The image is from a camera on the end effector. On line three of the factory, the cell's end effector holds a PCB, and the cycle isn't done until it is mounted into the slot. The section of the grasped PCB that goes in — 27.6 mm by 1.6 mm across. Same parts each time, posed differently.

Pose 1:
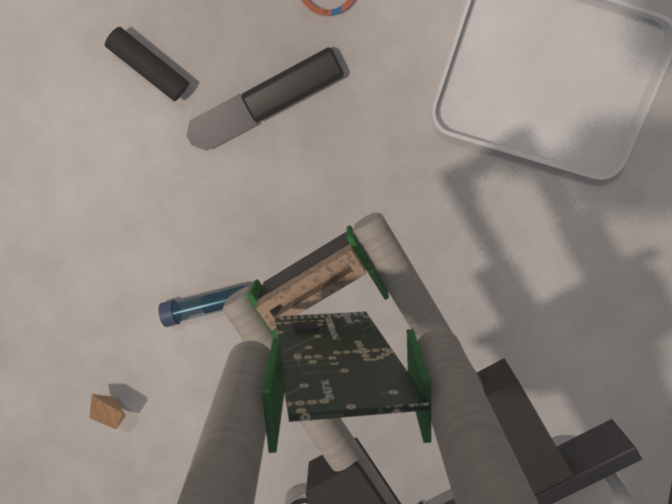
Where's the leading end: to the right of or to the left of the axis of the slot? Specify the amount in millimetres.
right, 3 mm
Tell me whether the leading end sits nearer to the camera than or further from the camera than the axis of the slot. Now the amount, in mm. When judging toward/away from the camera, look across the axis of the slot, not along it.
further, 5 mm
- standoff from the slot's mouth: 7 mm

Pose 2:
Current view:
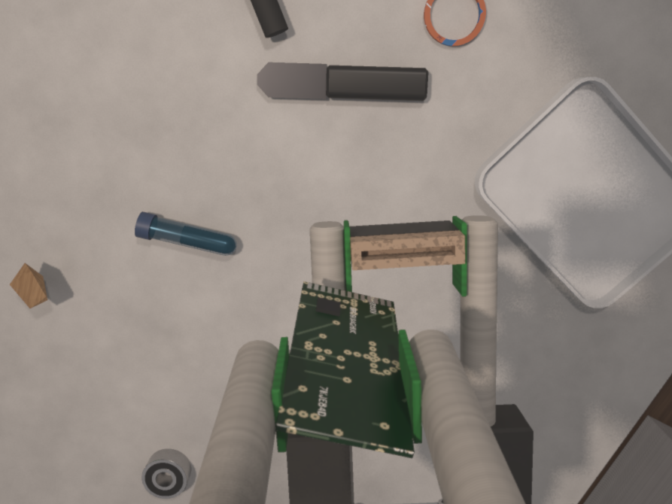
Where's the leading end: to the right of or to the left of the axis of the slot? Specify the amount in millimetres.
left, 21 mm
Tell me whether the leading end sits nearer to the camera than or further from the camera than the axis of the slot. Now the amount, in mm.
further, 4 mm
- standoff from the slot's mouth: 8 mm

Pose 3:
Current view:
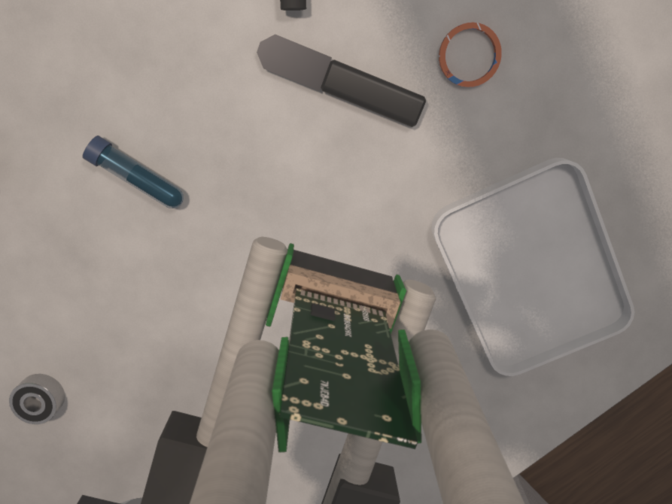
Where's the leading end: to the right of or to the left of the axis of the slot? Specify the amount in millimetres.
0 mm
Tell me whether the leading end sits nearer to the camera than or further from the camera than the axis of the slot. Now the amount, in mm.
0 mm
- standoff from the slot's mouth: 1 mm

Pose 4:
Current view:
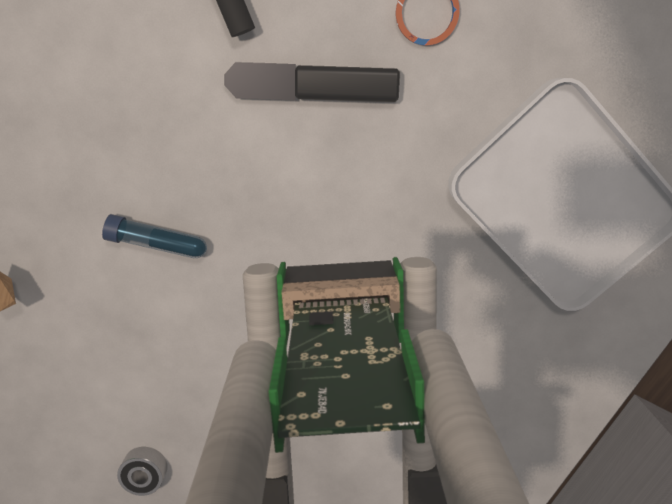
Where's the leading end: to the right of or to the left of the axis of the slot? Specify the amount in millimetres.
0 mm
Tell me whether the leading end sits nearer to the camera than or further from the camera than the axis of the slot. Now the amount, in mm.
0 mm
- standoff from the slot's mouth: 0 mm

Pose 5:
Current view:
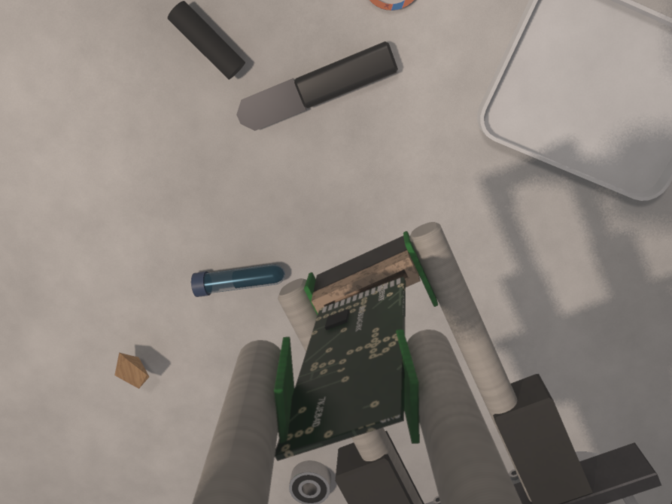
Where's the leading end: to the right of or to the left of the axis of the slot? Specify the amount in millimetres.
left, 1 mm
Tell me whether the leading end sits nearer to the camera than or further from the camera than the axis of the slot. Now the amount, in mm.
nearer, 5 mm
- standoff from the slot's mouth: 14 mm

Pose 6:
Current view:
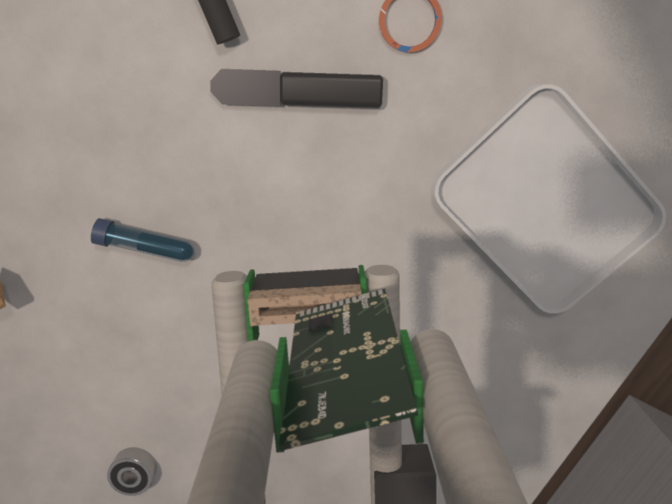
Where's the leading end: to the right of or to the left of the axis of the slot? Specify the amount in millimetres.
right, 11 mm
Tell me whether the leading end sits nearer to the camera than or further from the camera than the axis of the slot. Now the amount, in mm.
nearer, 5 mm
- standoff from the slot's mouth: 5 mm

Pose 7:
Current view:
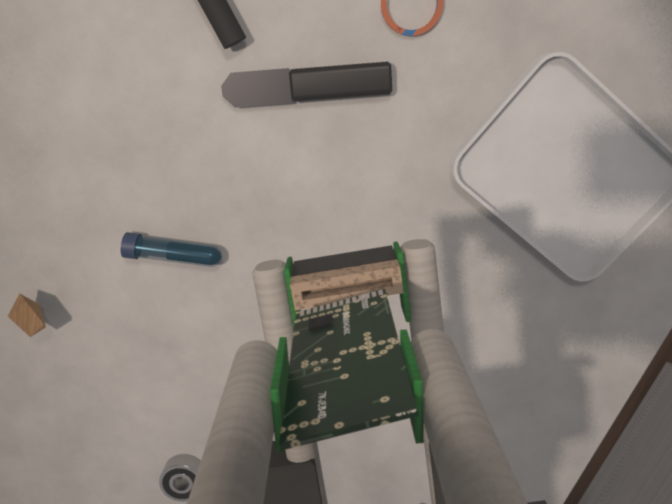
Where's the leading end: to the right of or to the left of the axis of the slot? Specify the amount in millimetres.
left, 2 mm
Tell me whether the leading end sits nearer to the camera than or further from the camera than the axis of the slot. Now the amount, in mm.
0 mm
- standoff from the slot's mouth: 10 mm

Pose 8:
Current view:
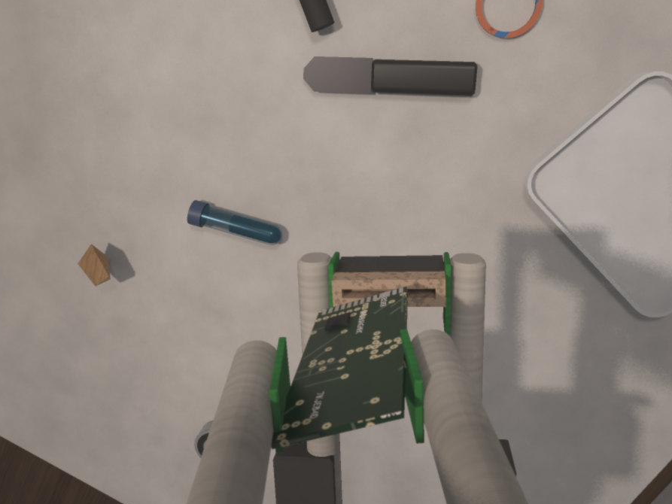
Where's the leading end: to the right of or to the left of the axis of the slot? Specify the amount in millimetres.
left, 7 mm
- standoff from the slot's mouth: 7 mm
